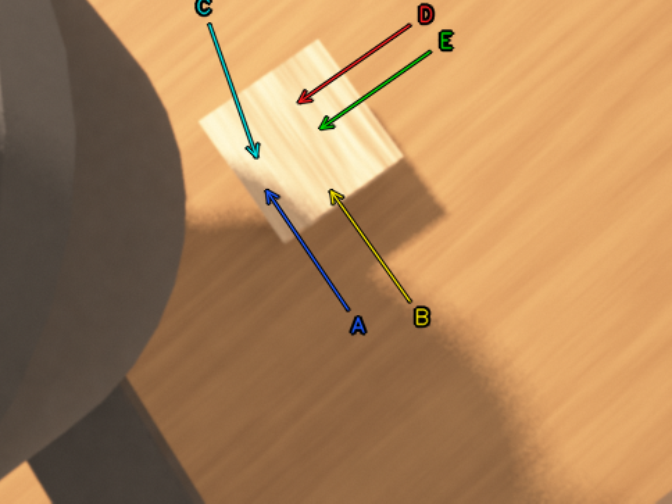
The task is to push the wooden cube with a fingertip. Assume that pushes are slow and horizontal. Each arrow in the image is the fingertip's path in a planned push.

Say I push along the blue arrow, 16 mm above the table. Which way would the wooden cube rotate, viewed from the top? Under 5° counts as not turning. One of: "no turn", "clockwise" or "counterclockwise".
clockwise
